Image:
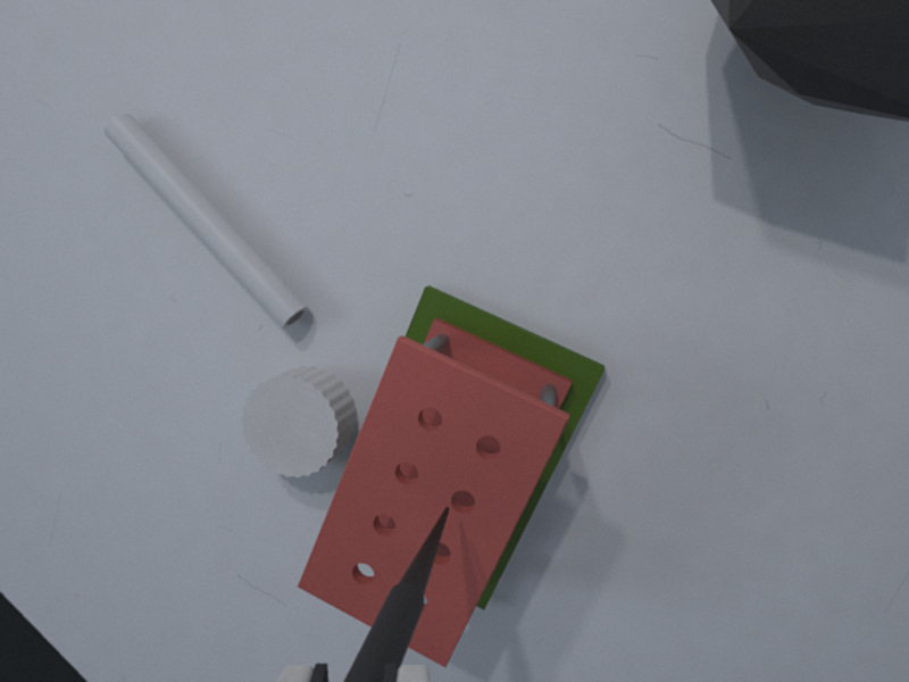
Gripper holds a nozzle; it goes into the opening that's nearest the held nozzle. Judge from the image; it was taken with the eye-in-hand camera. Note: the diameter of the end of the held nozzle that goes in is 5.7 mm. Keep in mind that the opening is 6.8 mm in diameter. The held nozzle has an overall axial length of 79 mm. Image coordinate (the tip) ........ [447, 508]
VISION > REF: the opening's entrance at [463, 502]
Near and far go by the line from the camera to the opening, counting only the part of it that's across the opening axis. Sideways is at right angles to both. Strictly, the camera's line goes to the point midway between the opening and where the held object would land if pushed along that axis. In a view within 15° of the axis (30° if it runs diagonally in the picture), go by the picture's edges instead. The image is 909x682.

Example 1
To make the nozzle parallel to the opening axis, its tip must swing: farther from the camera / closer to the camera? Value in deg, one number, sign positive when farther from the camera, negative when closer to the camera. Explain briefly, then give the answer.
If it were straight, the nozzle would be seen about 28° from end-on
It's seen about 26° from end-on
Its tail end leans 28 - 26 = 2° closer to the camera, so its tip points farther from the camera
=> -2

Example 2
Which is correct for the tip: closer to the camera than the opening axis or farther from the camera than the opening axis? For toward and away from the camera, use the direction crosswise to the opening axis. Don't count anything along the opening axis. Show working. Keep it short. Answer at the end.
Tip at [447, 508], opening at [463, 502]
Gap along the axis ≈ 11.9 mm
Pushed straight in, it lands at [457, 489]
Its miss has a component of 7.9 px closer to the camera
Scale that way ≈ 3.33 px/mm
Offset = 7.9 / 3.33 = 2.4 mm
=> Closer

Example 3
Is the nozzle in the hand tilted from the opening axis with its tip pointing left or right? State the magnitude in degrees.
Left, 1°

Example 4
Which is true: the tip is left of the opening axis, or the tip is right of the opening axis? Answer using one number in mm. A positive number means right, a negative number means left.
-2.9
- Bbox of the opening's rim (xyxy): [451, 490, 475, 513]
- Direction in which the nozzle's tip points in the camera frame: [0.17, -0.12, 0.98]
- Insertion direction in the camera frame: [0.21, -0.15, 0.97]
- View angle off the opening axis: 27°
